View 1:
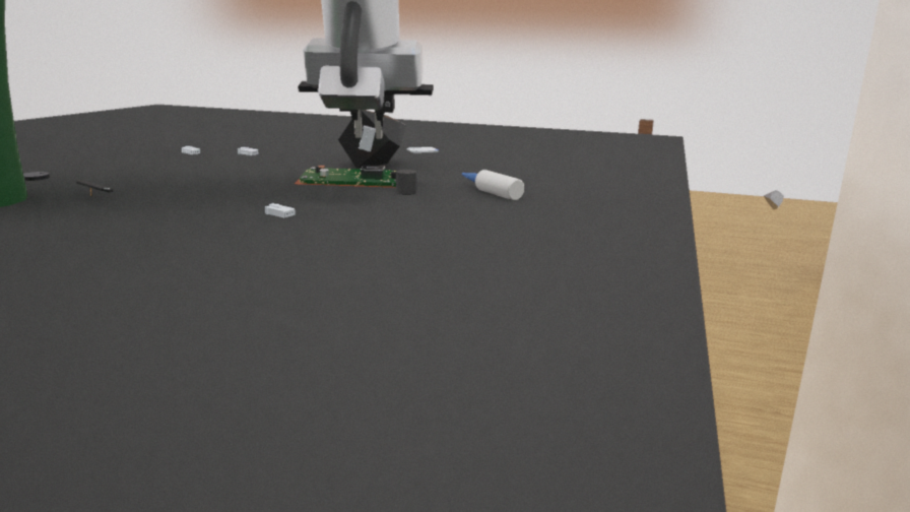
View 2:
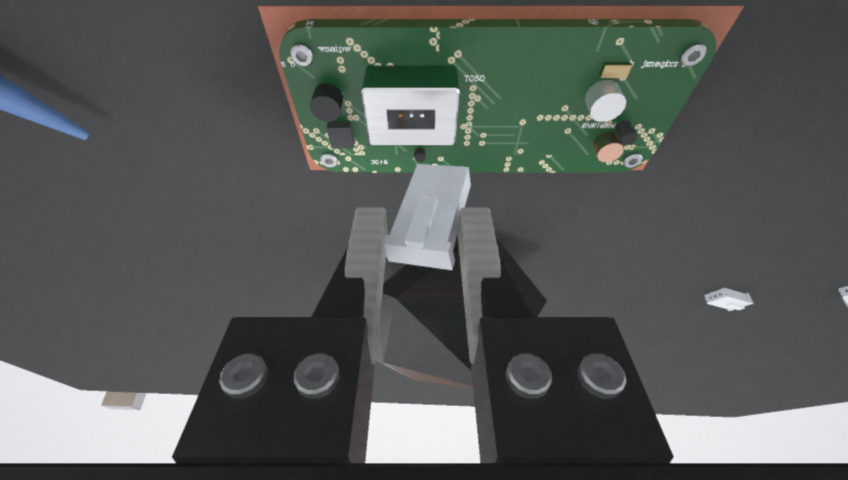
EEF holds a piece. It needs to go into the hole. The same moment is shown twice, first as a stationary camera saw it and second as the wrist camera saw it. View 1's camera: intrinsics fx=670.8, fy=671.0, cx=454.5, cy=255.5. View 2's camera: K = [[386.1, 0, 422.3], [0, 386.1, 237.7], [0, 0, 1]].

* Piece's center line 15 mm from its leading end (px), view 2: (425, 231)
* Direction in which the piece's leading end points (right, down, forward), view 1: [-0.28, 0.89, 0.36]
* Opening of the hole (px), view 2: (411, 119)
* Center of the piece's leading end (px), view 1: (364, 149)
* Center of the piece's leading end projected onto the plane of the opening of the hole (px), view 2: (442, 122)
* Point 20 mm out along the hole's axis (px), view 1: (372, 146)
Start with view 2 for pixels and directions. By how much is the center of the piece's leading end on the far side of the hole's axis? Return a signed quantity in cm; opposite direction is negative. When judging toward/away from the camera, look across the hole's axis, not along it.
0.07
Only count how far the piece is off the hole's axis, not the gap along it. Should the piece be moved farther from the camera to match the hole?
No
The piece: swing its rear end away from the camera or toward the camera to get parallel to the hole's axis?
Toward
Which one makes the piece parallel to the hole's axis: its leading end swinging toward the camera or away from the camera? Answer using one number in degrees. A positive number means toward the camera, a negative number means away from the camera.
-2
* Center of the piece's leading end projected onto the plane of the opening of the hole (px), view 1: (365, 167)
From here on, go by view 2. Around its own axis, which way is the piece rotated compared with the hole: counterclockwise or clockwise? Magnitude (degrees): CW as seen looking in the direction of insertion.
Counterclockwise, 10°
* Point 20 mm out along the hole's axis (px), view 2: (409, 182)
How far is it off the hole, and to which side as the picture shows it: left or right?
7.1 mm to the right
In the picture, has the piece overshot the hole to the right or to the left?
It has overshot to the right.
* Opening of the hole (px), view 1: (372, 167)
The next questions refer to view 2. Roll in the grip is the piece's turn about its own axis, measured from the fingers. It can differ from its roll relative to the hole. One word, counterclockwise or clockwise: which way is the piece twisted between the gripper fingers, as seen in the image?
counterclockwise
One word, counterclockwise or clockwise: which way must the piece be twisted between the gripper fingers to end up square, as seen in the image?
clockwise
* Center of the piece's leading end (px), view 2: (444, 173)
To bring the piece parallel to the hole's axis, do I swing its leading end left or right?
Left
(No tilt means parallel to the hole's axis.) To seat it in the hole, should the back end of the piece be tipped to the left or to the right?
right
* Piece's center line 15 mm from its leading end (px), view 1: (368, 133)
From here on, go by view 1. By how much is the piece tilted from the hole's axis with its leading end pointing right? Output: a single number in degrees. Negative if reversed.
-15
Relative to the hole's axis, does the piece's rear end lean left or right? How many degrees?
Right, 15°
